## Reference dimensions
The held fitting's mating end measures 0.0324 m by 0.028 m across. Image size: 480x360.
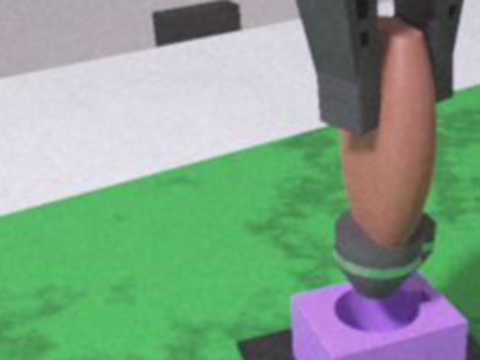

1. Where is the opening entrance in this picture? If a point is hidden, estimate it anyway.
(377, 307)
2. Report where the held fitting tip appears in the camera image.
(374, 288)
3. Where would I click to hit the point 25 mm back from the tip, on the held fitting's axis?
(379, 220)
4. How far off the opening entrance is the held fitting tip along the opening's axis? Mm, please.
6.2 mm
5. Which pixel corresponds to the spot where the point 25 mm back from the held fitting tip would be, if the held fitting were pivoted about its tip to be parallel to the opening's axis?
(375, 220)
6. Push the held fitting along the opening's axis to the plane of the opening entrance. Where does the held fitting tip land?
(374, 304)
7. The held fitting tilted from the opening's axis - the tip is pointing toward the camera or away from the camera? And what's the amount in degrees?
0.8 degrees away
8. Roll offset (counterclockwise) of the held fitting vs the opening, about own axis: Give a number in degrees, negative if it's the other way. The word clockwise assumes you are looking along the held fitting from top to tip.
0.3
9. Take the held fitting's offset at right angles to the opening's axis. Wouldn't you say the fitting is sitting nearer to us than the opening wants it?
No
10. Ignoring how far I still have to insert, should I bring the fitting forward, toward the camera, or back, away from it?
I should bring it forward.
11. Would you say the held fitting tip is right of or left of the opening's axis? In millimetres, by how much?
0.8 mm left
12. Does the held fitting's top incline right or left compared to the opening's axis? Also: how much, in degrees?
3.3 degrees right
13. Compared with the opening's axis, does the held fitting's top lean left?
No
